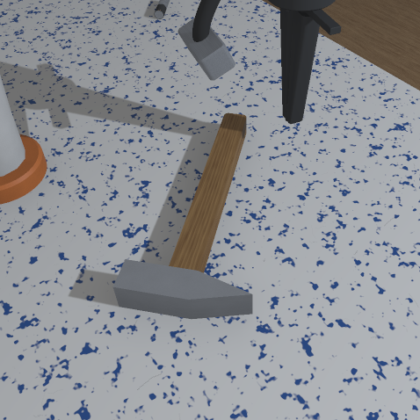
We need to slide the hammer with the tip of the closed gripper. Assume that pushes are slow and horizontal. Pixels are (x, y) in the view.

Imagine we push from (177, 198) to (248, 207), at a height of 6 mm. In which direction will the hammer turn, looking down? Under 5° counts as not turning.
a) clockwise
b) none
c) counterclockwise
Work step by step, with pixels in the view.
In the view, it goes mostly right.
The center of mass is at (178, 277). Projected to the push's height, it's at (179, 282).
The push's line passes above the center of mass.
Pushing right, above the center of mass, turns it clockwise.
Answer: a
